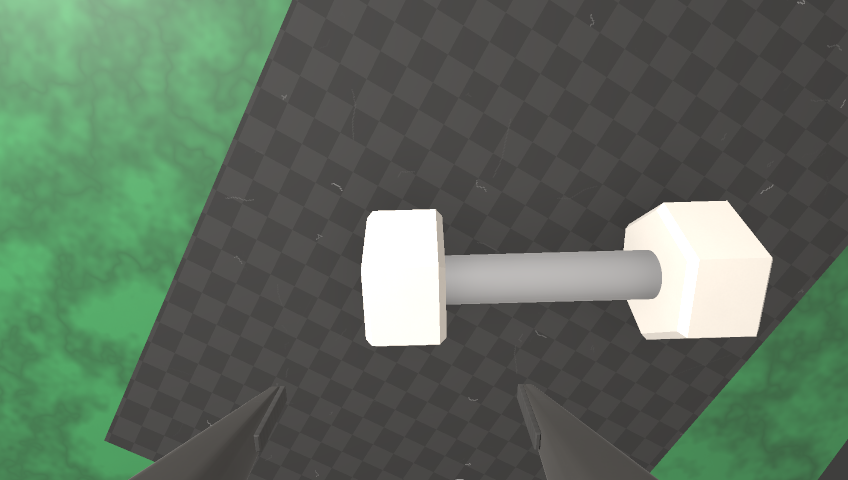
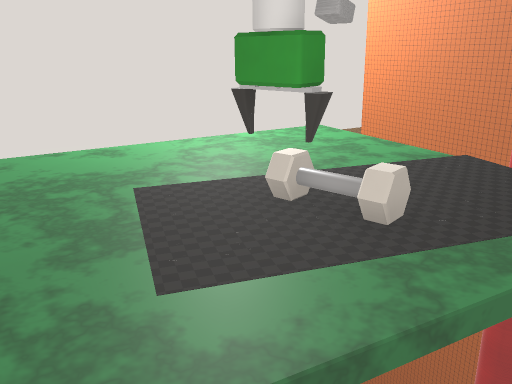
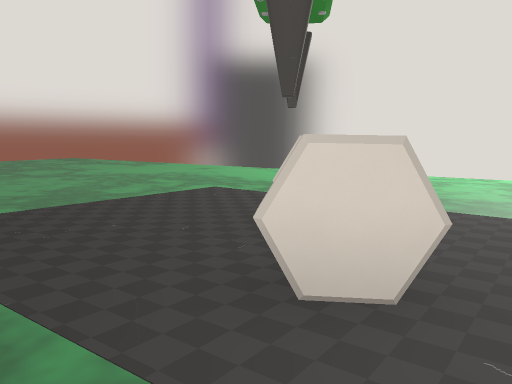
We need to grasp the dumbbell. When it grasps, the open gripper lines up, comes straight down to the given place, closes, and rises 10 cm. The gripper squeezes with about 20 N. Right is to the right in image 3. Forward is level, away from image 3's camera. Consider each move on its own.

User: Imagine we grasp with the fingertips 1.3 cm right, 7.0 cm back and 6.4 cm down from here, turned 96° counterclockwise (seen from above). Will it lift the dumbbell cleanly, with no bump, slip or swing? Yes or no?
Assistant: Yes

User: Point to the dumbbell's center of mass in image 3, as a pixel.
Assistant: (331, 191)

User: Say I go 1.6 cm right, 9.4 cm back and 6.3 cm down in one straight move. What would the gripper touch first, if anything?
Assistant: The dumbbell
